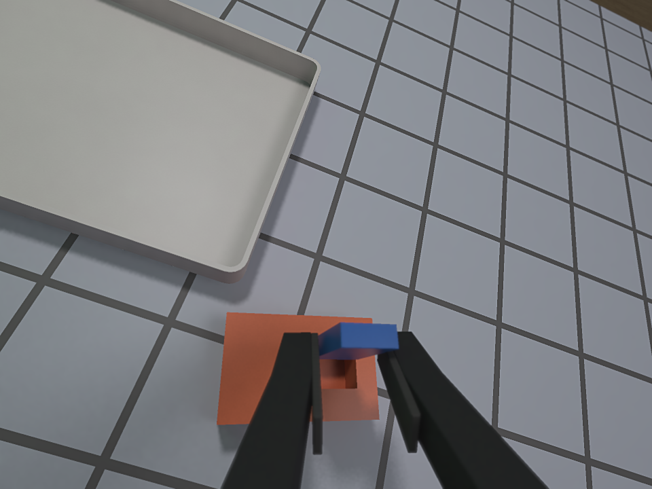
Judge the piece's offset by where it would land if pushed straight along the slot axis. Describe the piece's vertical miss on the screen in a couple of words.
Too far up
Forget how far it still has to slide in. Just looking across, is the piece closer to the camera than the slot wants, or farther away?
closer
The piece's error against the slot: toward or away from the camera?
Toward
